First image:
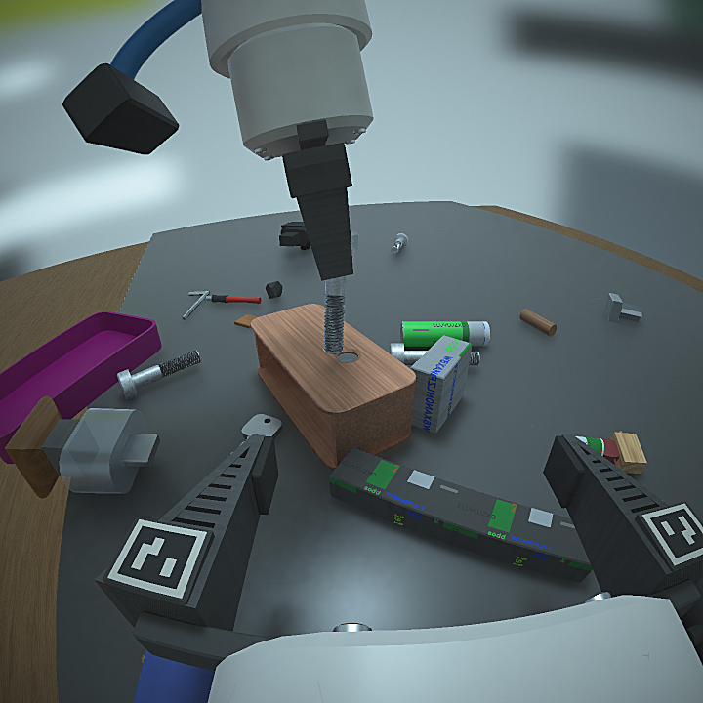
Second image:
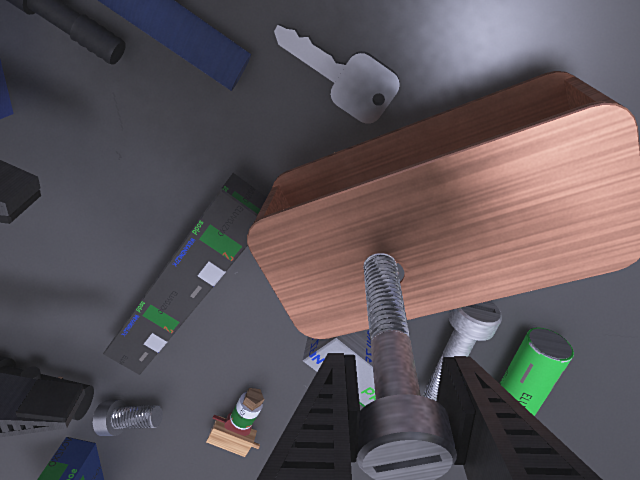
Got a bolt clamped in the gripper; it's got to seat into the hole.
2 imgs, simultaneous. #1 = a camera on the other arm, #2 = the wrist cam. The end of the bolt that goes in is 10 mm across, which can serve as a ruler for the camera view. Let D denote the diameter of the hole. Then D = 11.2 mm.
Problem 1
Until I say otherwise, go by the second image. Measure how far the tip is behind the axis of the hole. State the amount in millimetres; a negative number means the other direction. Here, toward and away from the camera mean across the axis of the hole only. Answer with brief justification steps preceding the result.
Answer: The second image: tip at [379, 265], hole at [386, 276]
The first image: tip at [333, 350], hole at [347, 355]
Let g be the gap along the axis, d the offset away from the second image's camera, and s the offset to the right in the second image
s ≈ -2.1 mm
In the second image it looks -3.3 mm out along the axis: 0.59 g + 0.81 d + 0.01 s = -3.3
In the first image it looks 2.5 mm out along the axis: 0.86 g + 0.08 d + 0.51 s = 2.5
Solving: g = 4.9 mm, d = -7.6 mm
Answer: -7.6
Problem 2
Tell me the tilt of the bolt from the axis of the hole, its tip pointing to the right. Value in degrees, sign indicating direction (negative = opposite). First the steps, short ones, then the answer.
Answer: Tip at [379, 265]
50 mm back along its center line: [401, 419]
If it were straight, that would be at [374, 405]
The difference has a component of 26.9 px to the right
At about 4.96 px/mm, that's 26.9 / 4.96 = 5.4 mm
Its back end leans asin(5.4 / 50) = 6° that way, so its tip points to the left
Answer: -6
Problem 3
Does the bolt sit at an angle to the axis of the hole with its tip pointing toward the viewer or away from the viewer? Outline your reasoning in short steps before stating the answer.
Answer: If it were straight, the bolt would be seen about 35° from end-on
It's seen about 40° from end-on
Its back end leans 40 - 35 = 5° away from the viewer, so its tip points toward the viewer
Answer: toward
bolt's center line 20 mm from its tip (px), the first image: [334, 312]
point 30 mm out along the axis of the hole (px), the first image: [346, 301]
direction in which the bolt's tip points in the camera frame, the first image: [-0.06, 0.92, 0.38]
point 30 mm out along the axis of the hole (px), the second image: [385, 345]
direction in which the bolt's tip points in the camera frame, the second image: [0.02, -0.59, 0.80]
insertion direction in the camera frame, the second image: [0.13, -0.52, 0.84]
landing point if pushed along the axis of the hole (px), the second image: [380, 255]
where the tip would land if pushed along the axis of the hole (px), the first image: [333, 359]
